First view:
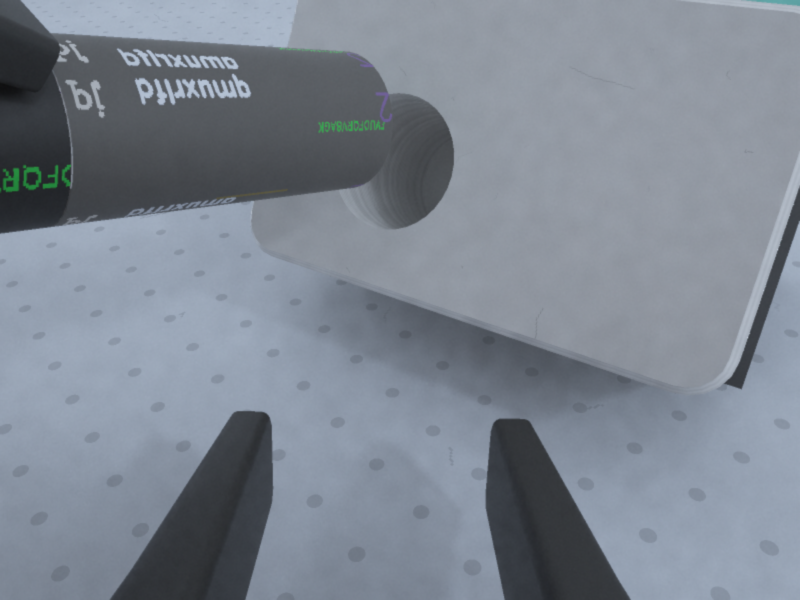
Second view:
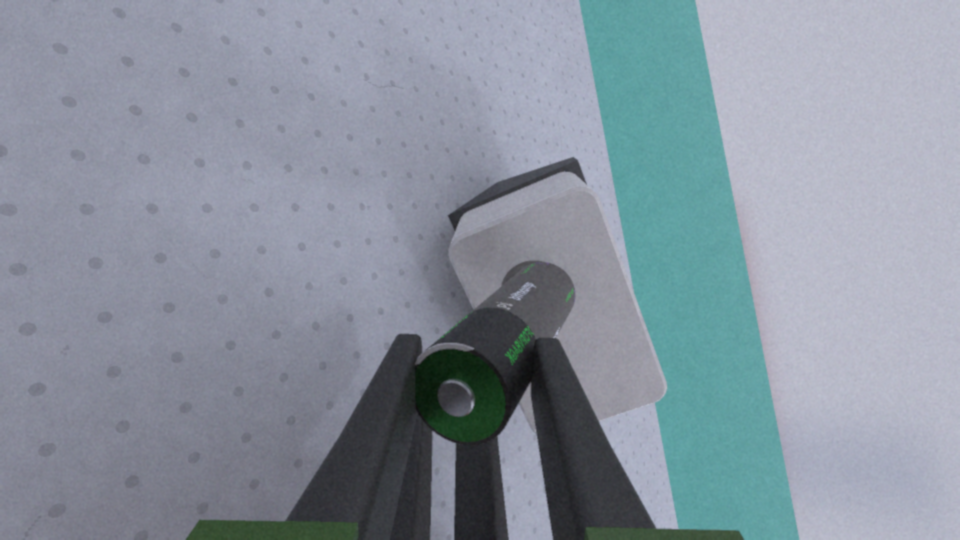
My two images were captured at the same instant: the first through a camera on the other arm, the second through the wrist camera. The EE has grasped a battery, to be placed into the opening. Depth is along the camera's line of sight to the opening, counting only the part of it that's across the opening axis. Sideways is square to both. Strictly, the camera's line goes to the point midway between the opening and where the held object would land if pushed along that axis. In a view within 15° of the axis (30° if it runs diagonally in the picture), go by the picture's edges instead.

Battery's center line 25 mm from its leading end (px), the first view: [210, 126]
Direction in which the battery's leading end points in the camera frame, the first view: [0.67, -0.21, 0.71]
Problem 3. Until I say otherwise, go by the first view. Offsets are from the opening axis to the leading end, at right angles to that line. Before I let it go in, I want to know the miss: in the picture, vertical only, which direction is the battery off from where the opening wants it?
Up
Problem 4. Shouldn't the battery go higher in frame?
No
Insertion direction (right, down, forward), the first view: [0.46, -0.02, 0.89]
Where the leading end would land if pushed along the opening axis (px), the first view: [382, 135]
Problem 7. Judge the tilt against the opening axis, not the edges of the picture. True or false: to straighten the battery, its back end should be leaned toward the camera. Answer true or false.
true
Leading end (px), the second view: [543, 292]
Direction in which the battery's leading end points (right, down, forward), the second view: [0.34, -0.21, 0.92]
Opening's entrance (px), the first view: [391, 161]
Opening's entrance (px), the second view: [533, 291]
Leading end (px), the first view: [345, 121]
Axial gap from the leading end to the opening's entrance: 12.1 mm
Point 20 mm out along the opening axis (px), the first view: [328, 141]
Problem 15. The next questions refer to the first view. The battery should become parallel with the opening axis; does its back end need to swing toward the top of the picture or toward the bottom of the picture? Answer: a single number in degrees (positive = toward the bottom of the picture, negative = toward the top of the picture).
-16
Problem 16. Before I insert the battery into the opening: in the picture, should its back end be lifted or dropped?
Lifted
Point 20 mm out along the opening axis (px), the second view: [537, 315]
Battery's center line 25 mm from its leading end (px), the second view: [522, 317]
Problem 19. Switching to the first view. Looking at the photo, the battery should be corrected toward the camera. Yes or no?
Yes
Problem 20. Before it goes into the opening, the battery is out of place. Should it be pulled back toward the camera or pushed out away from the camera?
Pulled back
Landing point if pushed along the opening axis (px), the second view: [540, 280]
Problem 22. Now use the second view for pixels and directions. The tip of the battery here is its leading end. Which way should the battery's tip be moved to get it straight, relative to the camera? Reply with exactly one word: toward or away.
toward
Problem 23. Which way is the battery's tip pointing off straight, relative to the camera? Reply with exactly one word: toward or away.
away
